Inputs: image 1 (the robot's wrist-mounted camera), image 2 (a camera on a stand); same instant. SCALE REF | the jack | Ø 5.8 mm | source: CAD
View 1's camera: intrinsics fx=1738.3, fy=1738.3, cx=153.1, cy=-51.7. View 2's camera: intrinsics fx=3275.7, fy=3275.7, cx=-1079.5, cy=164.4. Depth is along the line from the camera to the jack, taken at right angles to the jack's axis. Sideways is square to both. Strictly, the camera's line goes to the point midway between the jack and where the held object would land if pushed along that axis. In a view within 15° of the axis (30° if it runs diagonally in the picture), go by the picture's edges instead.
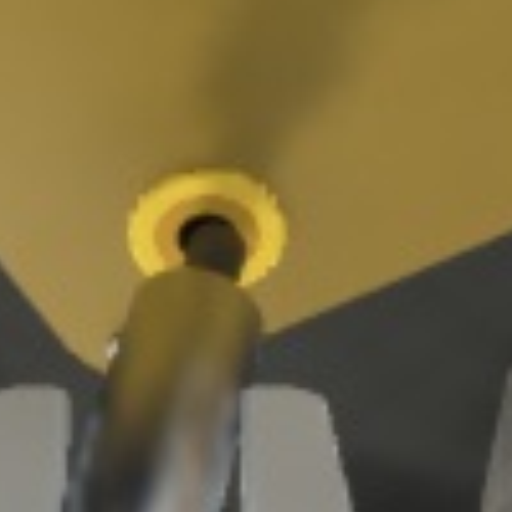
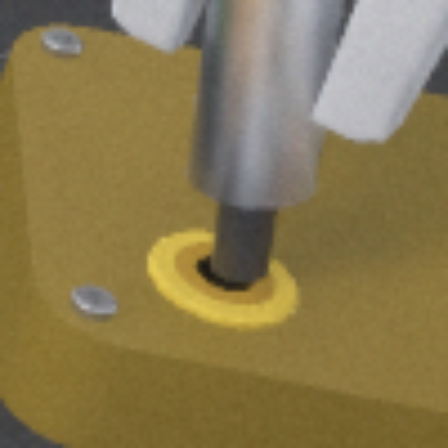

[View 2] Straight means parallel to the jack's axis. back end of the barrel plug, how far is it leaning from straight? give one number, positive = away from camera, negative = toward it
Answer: +2°
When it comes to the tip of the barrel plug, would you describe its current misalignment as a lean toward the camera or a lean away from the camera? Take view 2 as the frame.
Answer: Toward
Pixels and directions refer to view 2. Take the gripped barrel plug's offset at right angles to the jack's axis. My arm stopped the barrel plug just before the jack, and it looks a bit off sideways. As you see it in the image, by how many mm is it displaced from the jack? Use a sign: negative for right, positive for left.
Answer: -1.2 mm
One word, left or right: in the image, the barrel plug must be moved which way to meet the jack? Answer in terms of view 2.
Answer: left
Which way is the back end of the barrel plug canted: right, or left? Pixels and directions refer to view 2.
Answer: It's canted left.
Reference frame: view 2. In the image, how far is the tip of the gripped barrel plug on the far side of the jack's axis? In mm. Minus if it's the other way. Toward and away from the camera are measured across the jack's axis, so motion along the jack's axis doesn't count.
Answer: -0.2
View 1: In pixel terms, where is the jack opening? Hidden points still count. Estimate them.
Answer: [207, 237]
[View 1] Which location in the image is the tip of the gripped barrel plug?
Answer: [220, 241]
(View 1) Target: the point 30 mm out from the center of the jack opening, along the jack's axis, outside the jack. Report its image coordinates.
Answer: [217, 482]
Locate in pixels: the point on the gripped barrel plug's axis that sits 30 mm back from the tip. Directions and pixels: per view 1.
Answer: [148, 482]
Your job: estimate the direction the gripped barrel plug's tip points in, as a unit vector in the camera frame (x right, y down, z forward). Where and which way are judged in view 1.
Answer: [0.22, -0.49, 0.84]
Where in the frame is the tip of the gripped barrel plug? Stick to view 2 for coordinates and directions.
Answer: [238, 275]
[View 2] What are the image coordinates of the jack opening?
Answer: [225, 274]
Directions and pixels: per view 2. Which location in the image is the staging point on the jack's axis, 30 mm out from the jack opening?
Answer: [329, 28]
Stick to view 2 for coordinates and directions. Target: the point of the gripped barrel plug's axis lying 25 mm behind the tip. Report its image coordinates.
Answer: [268, 52]
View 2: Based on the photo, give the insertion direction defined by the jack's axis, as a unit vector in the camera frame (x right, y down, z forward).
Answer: [-0.09, 0.80, 0.60]
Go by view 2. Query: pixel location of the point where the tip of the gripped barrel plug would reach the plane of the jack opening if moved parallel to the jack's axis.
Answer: [236, 279]
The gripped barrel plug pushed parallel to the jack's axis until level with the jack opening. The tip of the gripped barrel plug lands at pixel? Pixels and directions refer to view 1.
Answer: [219, 237]
